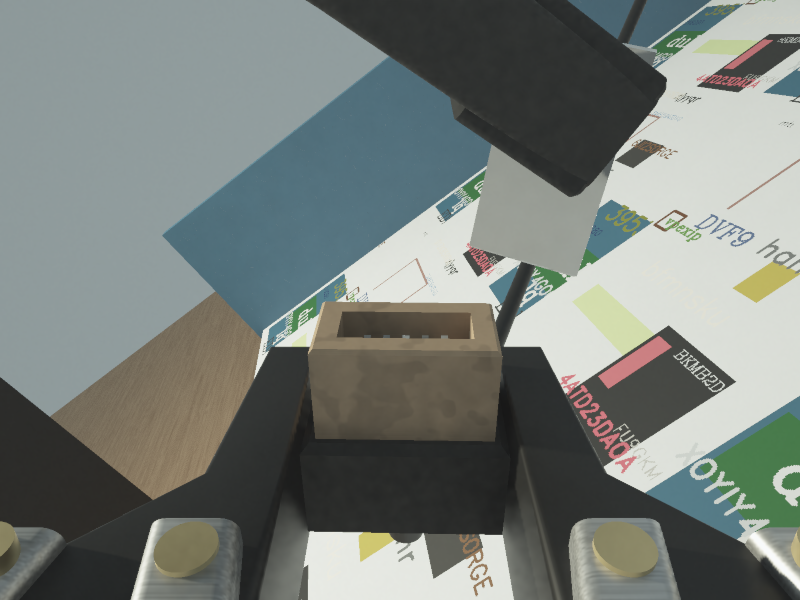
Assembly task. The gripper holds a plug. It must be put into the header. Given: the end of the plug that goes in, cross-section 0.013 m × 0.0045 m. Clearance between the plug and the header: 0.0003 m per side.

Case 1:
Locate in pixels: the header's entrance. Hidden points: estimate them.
(405, 324)
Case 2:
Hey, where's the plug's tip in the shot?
(524, 256)
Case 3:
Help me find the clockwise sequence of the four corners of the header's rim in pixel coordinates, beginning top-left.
(342, 311), (470, 312), (474, 339), (336, 337)
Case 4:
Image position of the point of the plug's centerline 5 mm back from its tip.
(535, 217)
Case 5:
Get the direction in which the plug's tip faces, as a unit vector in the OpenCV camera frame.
[-0.15, 0.87, 0.47]
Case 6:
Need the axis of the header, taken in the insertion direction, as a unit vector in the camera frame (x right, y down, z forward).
[0.00, 0.88, 0.48]
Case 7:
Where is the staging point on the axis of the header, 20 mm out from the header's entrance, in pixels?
(405, 128)
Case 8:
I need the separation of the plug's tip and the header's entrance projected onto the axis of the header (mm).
1.4
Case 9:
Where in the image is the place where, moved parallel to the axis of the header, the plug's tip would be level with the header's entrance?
(523, 266)
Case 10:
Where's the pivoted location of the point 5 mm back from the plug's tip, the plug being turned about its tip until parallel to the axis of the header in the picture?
(528, 217)
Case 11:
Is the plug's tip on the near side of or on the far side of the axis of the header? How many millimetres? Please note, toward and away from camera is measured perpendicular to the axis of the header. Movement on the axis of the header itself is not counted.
15.1 mm to the far side
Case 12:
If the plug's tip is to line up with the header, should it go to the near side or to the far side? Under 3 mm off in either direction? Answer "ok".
Near side
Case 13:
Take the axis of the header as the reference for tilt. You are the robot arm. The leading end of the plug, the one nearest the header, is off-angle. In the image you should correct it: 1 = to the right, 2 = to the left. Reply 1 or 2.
1
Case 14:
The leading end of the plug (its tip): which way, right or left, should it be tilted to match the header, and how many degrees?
Right, 8.7°
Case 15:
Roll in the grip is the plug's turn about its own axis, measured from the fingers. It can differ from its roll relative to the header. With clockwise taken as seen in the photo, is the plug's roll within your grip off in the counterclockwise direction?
No
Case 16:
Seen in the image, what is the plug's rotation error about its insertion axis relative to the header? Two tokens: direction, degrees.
clockwise 19.7
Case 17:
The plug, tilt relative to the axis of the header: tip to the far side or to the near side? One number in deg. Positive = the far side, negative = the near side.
-1.5
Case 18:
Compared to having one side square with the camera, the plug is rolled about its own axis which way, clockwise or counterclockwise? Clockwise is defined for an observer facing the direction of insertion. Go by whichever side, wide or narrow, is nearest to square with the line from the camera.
Clockwise
